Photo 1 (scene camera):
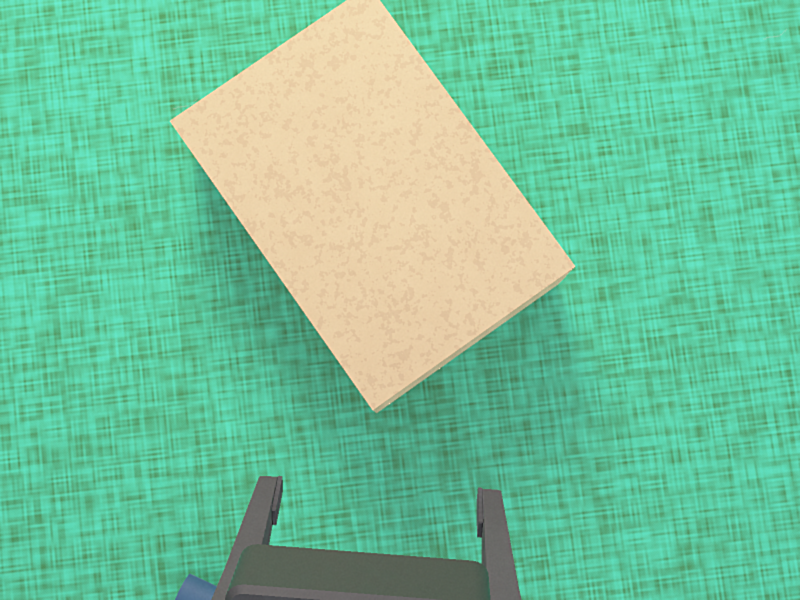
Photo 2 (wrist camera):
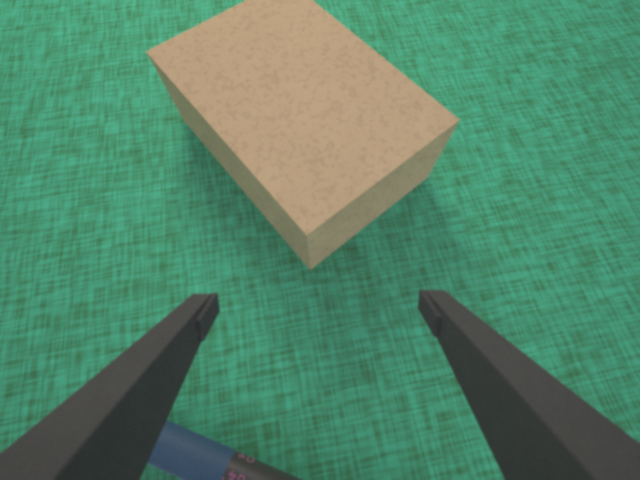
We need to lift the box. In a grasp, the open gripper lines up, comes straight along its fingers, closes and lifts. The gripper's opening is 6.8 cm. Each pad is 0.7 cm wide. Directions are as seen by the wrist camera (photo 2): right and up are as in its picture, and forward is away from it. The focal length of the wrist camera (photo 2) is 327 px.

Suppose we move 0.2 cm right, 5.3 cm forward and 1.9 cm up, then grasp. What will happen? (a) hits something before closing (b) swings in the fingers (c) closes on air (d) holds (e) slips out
e
